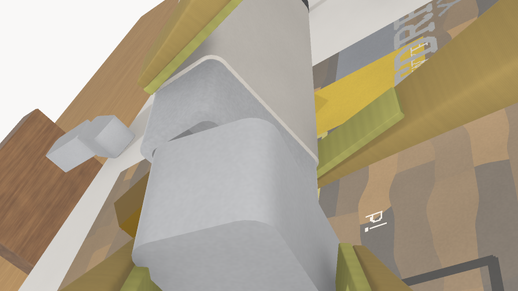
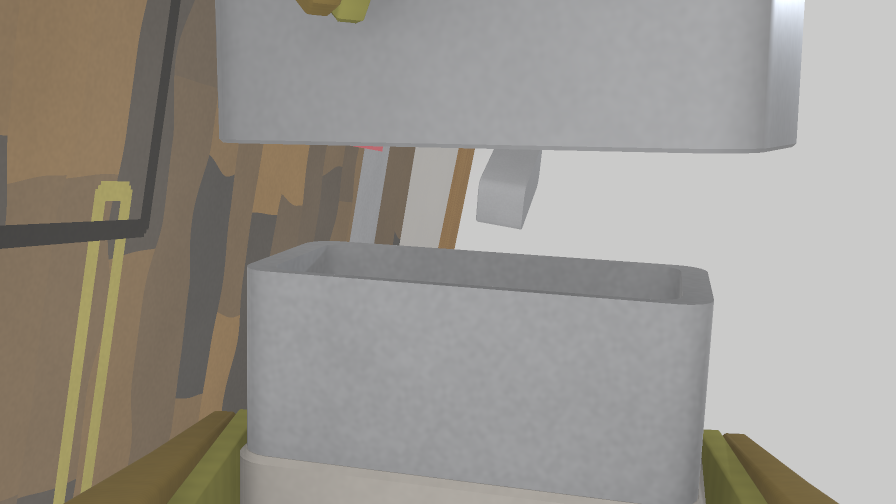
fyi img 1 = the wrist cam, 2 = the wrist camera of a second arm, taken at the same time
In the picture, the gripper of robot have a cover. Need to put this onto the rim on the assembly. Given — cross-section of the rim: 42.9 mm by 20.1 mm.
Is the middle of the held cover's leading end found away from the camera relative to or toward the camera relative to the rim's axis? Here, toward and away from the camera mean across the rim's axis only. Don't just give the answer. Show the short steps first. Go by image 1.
Image 1: leading end at (257, 208), rim at (234, 186)
Image 2: leading end at (498, 144), rim at (483, 268)
Let g be the gap along the axis, d the offset away from image 1's camera, and s the offset to the right in image 1
s ≈ 5.1 mm
In image 1 it looks 4.0 mm out along the axis: 0.74 g + 0.67 d - 0.02 s = 4.0
In image 2 it looks 10.7 mm out along the axis: 0.98 g + 0.14 d - 0.11 s = 10.7
Solving: g = 12.6 mm, d = -7.8 mm
=> toward
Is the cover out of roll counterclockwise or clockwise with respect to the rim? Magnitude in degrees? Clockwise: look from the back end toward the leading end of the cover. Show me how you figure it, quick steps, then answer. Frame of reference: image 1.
Across its leading end, its midline runs from (204, 221) to (314, 194)
Matched to the rim, that would run from (212, 229) to (307, 185)
So it's rolled about 14° clockwise
=> clockwise, 14°
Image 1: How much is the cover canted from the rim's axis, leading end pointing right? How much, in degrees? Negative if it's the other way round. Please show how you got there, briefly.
Leading end at (257, 208)
10 mm back along its center line: (256, 251)
If it were straight, that would be at (255, 250)
The difference has a component of 0.7 px right
At about 5.41 px/mm, that's 0.7 / 5.41 = 0.1 mm
Its back end leans asin(0.1 / 10) = 1° that way, so its leading end points left
=> -1
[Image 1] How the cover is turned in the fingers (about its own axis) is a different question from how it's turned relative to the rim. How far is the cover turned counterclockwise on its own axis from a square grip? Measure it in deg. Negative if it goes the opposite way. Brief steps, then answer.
Across its leading end, its midline runs from (204, 221) to (314, 194)
Square in the fingers, that would run from (197, 206) to (317, 211)
So it's rolled about 26° counterclockwise
=> 26
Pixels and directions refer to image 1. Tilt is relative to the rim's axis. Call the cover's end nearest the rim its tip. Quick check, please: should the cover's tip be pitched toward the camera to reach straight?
No
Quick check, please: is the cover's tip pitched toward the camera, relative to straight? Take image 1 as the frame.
Yes
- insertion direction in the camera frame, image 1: [0.03, -0.69, 0.73]
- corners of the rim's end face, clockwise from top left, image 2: (235, 269), (315, 239), (706, 267), (715, 307)
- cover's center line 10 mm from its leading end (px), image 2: (500, 24)
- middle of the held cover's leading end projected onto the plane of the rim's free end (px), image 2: (492, 286)
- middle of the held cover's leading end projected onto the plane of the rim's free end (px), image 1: (259, 163)
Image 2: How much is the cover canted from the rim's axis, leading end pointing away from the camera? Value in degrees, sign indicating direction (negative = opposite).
-1
